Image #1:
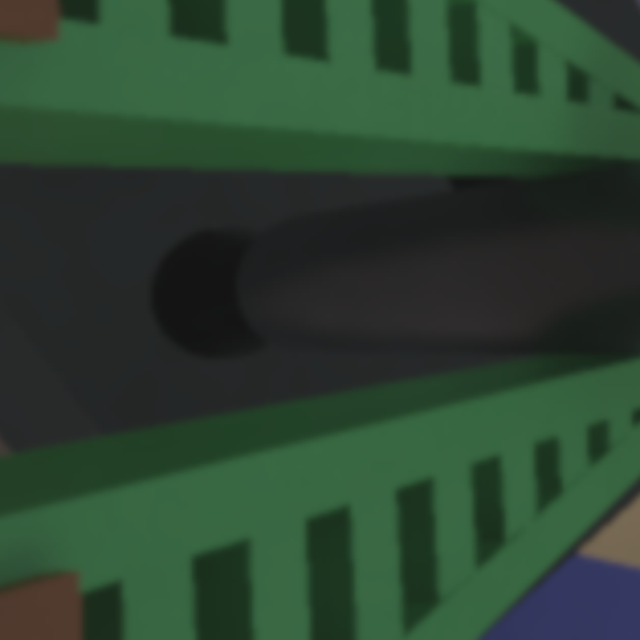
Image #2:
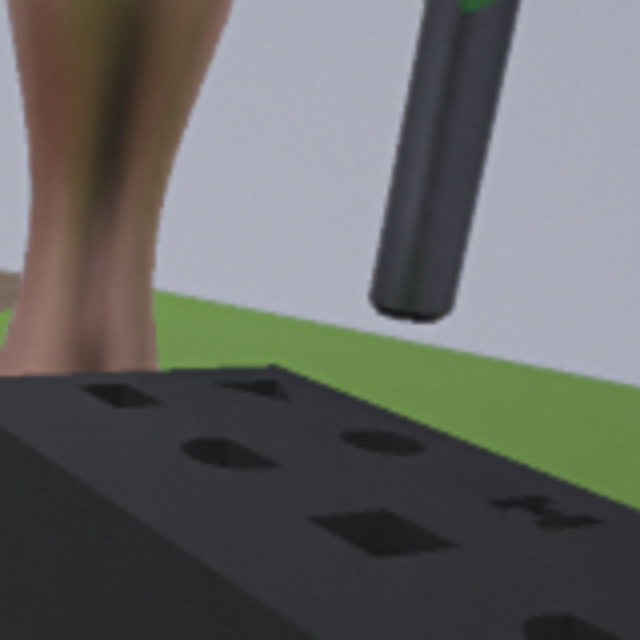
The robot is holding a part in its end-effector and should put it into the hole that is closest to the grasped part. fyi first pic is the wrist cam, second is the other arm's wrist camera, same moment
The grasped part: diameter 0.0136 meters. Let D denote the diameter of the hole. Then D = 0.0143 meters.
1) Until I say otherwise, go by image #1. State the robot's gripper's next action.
It's lined up and straight, so push it straight in.
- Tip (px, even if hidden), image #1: (306, 283)
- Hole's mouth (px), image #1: (227, 292)
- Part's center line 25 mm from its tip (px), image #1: (421, 274)
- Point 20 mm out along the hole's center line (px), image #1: (301, 286)
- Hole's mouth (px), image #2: (382, 441)
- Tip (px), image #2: (407, 317)
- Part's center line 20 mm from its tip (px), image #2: (433, 190)
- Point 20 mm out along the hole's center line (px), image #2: (406, 324)
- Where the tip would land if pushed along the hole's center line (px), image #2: (382, 442)
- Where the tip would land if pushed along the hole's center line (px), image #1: (227, 290)
